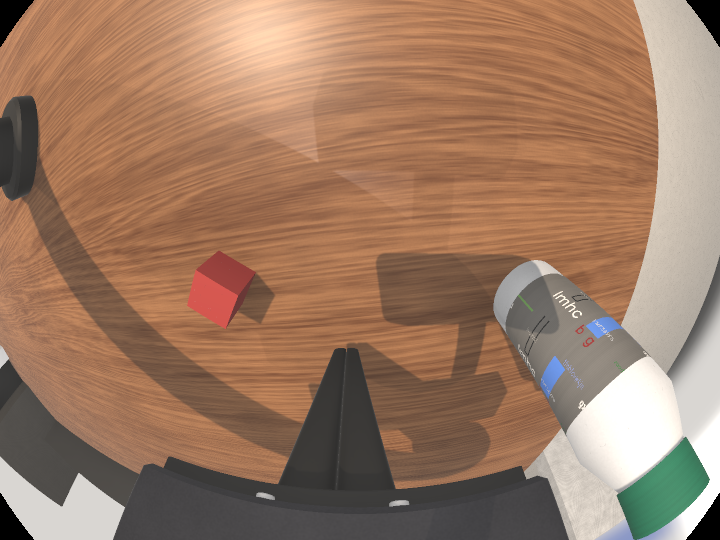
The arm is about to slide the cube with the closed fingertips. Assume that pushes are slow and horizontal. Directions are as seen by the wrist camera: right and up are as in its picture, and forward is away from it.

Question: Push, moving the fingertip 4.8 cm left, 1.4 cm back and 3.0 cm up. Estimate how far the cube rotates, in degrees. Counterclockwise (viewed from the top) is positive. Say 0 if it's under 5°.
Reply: 22
